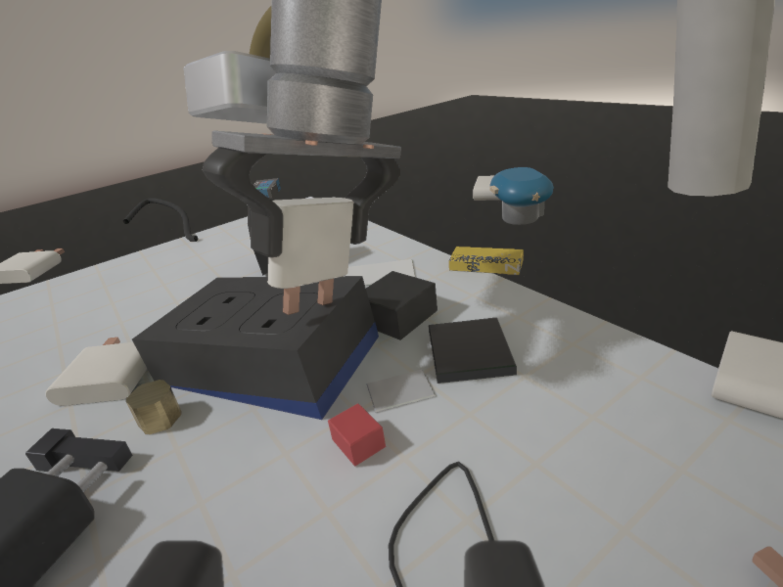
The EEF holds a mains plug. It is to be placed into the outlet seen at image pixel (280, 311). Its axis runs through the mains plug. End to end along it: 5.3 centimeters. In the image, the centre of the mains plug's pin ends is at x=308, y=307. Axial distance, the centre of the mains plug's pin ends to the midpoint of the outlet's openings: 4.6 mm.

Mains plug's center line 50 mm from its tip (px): x=314, y=207
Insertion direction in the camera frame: [0.20, 0.87, 0.44]
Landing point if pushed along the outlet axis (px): x=310, y=315
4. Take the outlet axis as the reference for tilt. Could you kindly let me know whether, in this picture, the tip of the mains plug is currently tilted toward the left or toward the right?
The tip is tilted toward the left.
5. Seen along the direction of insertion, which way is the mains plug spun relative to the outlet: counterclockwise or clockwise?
It's spun clockwise.
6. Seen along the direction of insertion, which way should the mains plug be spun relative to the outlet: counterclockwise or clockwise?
It should be spun counterclockwise.
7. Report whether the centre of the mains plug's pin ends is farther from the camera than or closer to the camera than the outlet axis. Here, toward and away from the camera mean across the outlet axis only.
Closer
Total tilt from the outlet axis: 20°
